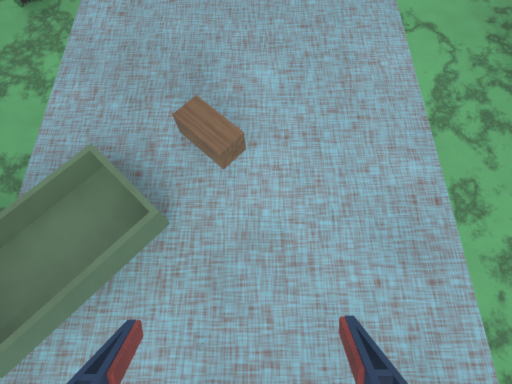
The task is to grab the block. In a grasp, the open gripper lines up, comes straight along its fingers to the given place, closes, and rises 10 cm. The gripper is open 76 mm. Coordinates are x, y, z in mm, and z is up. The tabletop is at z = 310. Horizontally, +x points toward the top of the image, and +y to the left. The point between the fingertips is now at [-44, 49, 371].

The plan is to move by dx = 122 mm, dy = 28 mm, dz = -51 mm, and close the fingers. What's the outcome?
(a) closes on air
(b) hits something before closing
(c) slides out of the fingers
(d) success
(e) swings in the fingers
d

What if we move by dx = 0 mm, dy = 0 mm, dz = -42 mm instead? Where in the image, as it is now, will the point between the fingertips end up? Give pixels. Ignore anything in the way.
[246, 326]

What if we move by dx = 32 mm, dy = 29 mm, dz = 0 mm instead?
[174, 245]
